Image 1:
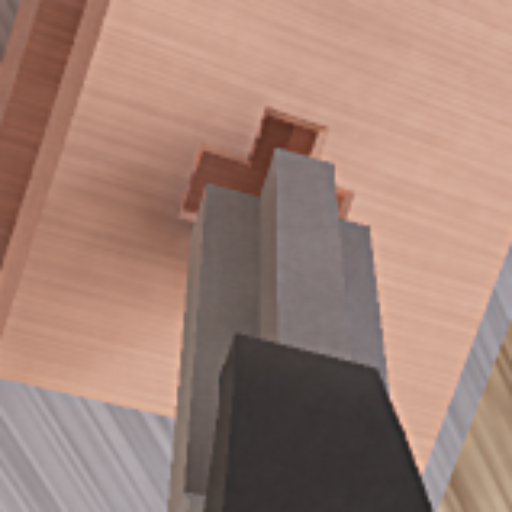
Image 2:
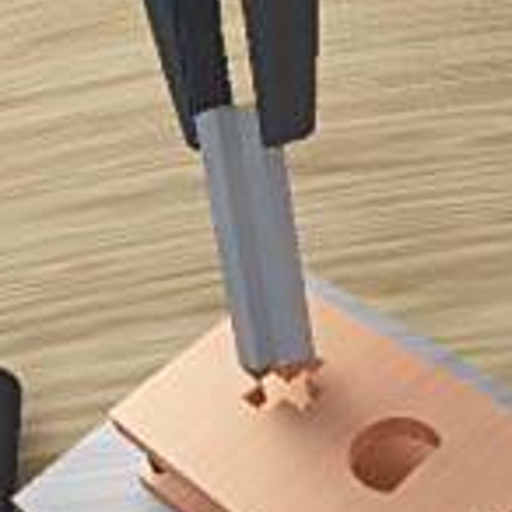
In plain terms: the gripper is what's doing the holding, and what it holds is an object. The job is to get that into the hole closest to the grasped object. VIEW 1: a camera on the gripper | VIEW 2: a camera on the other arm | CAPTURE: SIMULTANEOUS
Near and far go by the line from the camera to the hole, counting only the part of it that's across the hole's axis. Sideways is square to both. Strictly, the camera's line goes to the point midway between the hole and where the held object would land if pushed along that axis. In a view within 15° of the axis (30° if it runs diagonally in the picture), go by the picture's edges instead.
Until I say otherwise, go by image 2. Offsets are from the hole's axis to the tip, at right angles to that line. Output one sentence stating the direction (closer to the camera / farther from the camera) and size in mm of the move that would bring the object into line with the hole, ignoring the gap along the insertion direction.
Move it 2 mm closer to the camera.
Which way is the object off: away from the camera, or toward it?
away
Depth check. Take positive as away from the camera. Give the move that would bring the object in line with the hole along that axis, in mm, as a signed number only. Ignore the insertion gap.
-2
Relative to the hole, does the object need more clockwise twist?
Yes.
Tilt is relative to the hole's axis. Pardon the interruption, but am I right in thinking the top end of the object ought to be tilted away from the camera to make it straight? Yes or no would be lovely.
No
